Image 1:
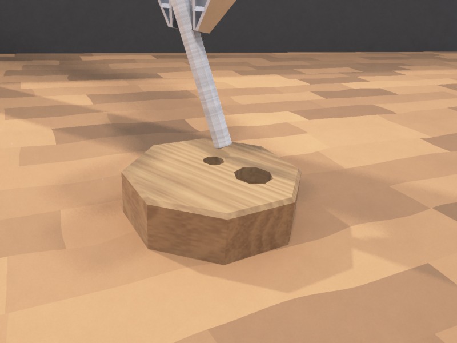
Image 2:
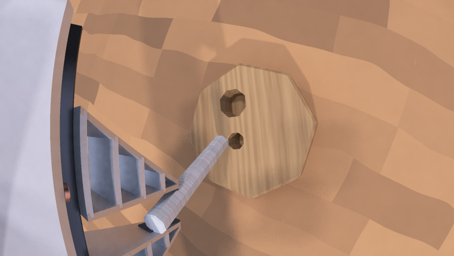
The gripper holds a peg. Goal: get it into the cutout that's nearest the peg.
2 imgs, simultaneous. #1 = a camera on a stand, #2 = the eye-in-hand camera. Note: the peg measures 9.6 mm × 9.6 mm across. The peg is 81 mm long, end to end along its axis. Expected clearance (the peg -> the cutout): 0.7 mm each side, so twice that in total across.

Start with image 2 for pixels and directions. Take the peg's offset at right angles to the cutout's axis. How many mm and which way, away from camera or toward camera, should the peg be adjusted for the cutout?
8.1 mm toward the camera.

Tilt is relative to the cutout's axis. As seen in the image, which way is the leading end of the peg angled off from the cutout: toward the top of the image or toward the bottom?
top

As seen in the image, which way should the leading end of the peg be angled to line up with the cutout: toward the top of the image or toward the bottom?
bottom

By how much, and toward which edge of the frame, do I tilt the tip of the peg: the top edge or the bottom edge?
22° toward the bottom edge

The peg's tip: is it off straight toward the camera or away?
Away, by 4°.
